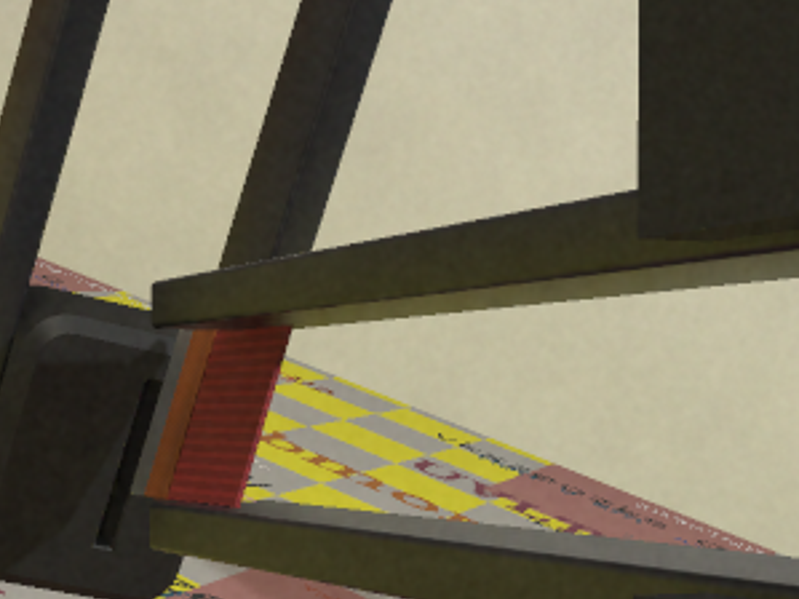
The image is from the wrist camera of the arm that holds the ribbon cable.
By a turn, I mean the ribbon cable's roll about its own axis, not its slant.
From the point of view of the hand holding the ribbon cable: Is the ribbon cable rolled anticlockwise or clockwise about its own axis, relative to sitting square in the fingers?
clockwise
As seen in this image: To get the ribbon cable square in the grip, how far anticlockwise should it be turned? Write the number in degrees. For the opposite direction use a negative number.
17.7
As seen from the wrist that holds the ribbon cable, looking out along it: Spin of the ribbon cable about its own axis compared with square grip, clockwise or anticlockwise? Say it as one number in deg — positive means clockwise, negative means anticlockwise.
17.7
